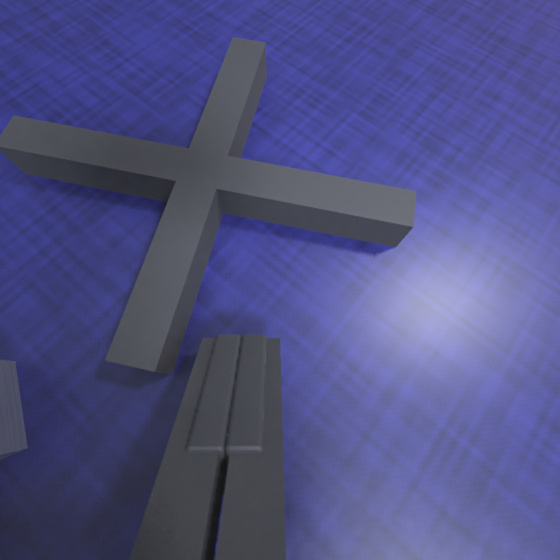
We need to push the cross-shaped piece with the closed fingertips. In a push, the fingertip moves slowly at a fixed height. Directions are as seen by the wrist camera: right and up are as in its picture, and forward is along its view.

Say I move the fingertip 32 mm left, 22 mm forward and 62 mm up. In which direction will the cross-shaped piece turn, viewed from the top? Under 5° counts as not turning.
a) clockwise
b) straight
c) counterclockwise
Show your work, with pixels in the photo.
The push goes from (242, 354) to (169, 186).
In the photo, it goes mostly up.
The center of mass is at (206, 182).
The push's line passes left of the center of mass.
Pushing up, left of the center of mass, turns it clockwise.
Answer: a

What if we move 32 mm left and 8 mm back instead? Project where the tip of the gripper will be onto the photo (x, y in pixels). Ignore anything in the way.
(133, 361)

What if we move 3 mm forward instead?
(243, 352)

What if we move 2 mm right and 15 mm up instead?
(248, 310)
